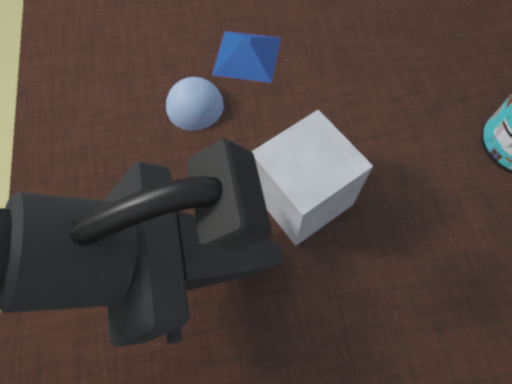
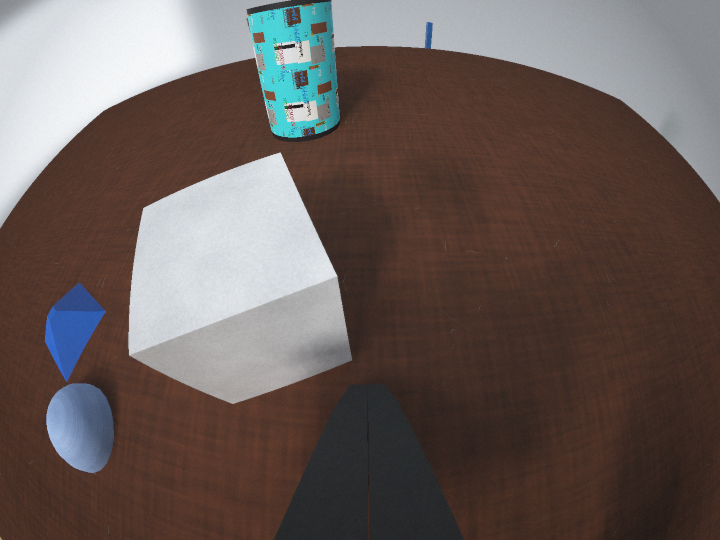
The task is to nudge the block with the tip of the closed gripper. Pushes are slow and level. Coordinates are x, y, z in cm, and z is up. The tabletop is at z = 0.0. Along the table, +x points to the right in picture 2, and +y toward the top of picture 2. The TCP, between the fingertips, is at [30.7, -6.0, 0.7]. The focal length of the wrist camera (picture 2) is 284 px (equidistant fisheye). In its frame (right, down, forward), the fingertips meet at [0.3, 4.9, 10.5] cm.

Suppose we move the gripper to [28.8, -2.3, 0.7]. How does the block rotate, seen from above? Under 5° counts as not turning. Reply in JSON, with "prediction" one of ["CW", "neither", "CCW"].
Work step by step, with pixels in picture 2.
The push goes from [367, 392] to [325, 311].
In picture 2, it goes mostly up.
The center of mass is at [247, 290]. Projected to the push's height, it's at [267, 320].
The push's line passes right of the center of mass.
Pushing up, right of the center of mass, turns it counterclockwise.
Answer: {"prediction": "CCW"}
